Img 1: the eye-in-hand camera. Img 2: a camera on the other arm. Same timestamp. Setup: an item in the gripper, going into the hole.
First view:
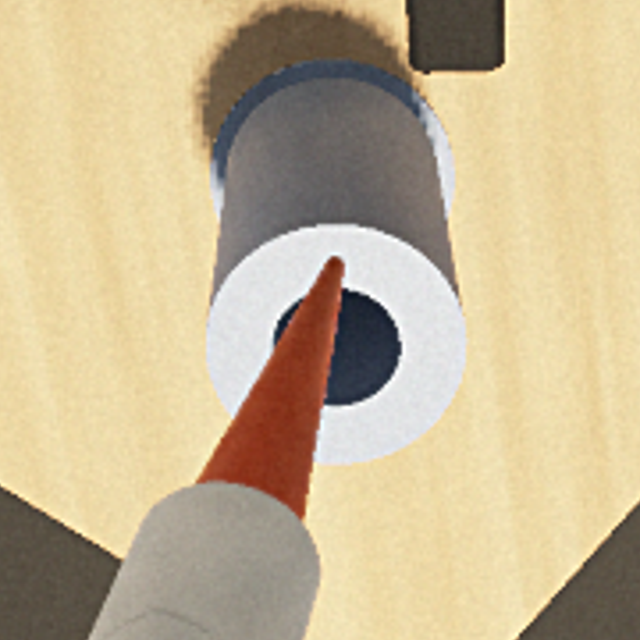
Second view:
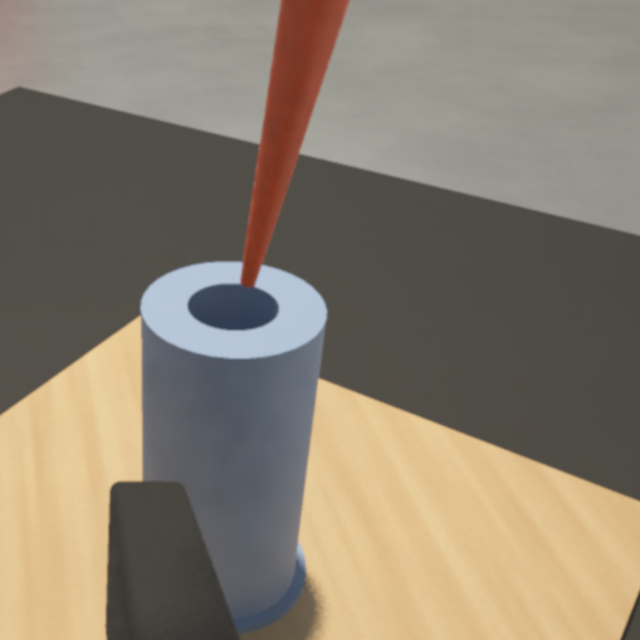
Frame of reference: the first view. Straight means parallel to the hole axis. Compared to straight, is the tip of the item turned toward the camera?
Yes

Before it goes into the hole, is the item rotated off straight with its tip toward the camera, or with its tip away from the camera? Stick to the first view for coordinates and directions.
It's rotated with its tip toward the camera.

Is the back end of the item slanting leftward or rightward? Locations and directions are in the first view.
It slants leftward.

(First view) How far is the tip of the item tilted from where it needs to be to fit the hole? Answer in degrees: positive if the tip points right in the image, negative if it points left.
+9.1°

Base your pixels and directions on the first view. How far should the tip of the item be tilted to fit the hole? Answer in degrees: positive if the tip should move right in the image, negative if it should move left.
-9.1°

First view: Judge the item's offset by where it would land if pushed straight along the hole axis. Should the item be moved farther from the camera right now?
Yes
